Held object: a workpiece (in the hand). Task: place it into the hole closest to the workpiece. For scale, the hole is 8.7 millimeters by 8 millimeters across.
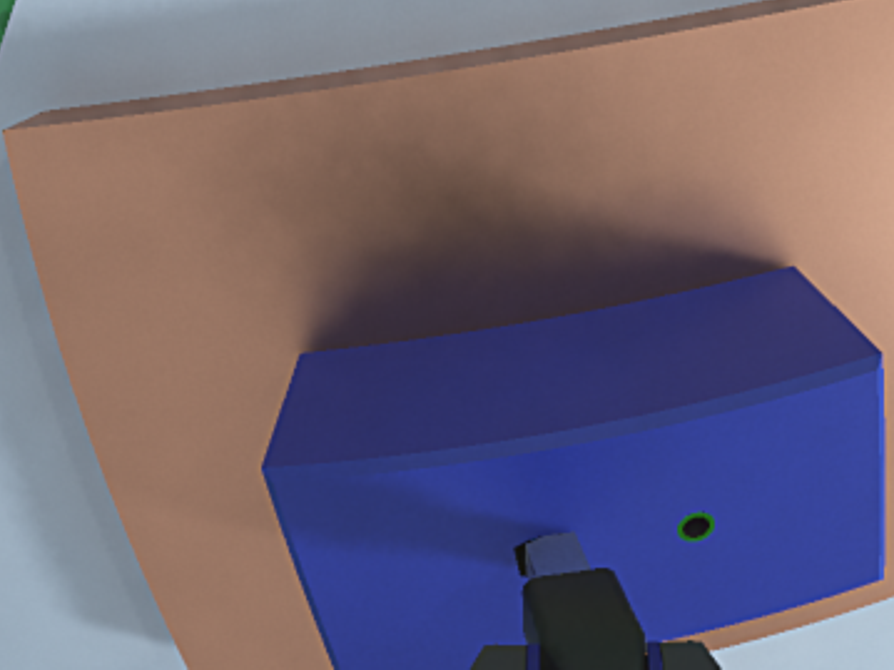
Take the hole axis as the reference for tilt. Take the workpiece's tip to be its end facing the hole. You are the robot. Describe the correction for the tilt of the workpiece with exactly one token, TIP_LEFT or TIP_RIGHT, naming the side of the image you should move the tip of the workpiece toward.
TIP_RIGHT

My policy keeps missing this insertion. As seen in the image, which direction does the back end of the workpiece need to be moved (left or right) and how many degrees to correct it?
Left, 6 degrees

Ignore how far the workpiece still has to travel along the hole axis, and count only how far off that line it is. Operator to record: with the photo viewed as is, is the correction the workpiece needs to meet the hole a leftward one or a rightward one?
Leftward

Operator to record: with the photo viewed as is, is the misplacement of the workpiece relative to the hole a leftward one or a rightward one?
Rightward

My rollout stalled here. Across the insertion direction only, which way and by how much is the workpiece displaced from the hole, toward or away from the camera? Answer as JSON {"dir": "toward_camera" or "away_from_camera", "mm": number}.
{"dir": "toward_camera", "mm": 1}

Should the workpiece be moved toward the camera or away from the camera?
away from the camera

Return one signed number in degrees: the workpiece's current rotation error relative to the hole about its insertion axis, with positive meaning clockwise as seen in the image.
8
